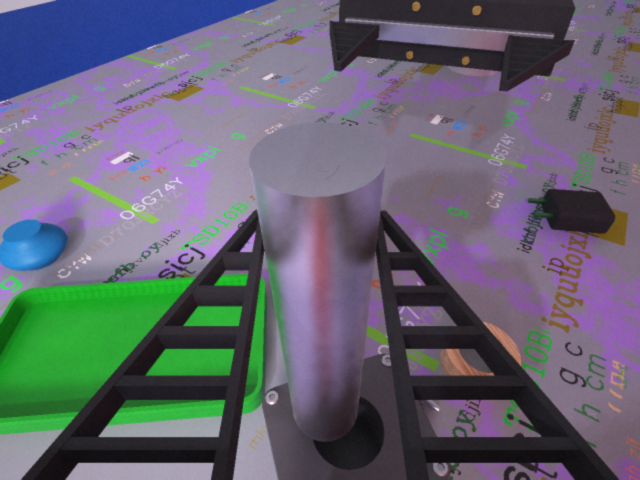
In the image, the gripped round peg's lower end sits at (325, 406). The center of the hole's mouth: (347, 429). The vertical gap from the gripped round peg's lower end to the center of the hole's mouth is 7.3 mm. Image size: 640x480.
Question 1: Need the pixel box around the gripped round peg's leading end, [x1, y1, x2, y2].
[293, 376, 357, 441]
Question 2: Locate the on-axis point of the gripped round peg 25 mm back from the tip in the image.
(324, 380)
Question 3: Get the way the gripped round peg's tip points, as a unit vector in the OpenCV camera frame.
[0.02, 0.72, 0.70]
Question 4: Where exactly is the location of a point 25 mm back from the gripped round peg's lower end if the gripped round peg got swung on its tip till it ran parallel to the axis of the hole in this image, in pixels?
(325, 380)
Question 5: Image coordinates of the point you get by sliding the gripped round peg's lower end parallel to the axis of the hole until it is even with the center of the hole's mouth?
(325, 413)
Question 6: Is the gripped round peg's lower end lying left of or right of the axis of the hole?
left
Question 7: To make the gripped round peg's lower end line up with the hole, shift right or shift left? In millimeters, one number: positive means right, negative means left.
10.4
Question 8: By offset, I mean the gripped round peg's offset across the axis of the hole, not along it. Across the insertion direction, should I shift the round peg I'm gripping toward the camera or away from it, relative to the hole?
I should shift it toward the camera.
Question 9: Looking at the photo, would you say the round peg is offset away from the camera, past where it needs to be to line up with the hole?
Yes
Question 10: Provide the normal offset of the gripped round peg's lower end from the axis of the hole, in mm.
12.0
